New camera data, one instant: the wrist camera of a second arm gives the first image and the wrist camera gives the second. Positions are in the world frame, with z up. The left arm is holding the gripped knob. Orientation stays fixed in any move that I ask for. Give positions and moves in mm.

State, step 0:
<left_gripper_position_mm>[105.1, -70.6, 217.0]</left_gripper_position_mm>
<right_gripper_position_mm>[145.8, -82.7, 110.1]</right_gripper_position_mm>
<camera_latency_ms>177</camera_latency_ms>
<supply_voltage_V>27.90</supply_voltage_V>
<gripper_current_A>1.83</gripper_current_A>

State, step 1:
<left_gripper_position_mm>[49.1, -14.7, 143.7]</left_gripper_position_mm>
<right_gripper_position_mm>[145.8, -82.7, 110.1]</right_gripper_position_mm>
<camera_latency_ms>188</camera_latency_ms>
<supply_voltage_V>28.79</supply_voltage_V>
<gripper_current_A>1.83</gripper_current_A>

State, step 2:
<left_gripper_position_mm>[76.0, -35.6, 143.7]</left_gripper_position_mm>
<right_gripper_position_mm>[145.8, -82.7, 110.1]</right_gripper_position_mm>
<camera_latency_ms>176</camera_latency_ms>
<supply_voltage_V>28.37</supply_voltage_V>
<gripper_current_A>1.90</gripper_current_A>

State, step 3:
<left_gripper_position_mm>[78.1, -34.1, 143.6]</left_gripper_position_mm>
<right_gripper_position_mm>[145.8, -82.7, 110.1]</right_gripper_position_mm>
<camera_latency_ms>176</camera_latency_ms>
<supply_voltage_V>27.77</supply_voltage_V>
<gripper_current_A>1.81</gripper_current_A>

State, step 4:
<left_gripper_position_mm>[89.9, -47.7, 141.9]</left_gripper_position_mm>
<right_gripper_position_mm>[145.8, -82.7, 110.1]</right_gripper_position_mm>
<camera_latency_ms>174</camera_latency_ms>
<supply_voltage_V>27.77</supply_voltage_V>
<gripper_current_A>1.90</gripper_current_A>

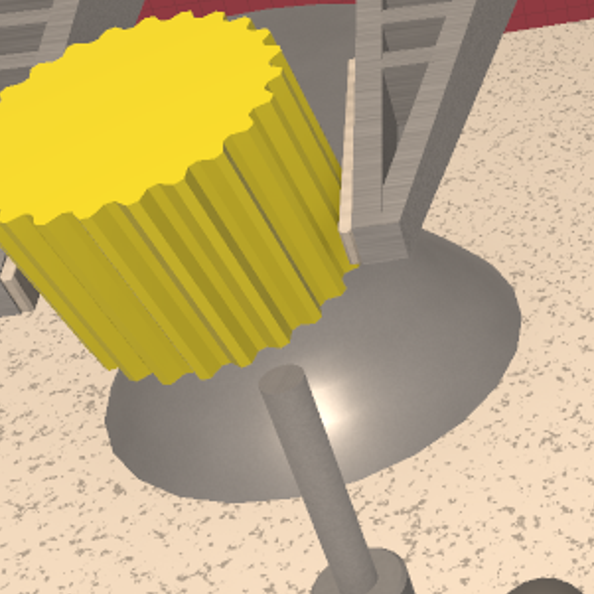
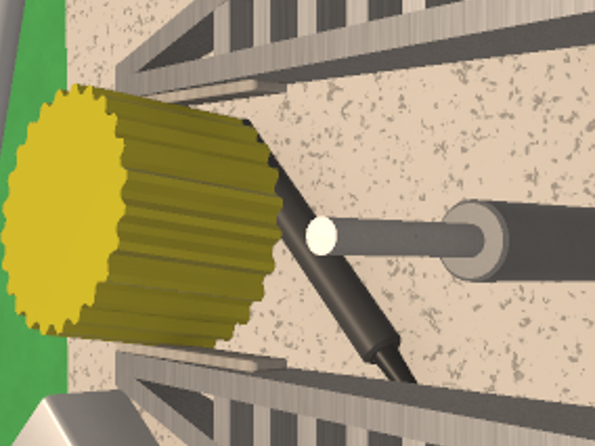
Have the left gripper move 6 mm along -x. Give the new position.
[83.9, -47.7, 141.9]
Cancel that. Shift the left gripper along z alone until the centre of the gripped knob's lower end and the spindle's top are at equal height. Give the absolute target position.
[89.9, -47.7, 124.4]
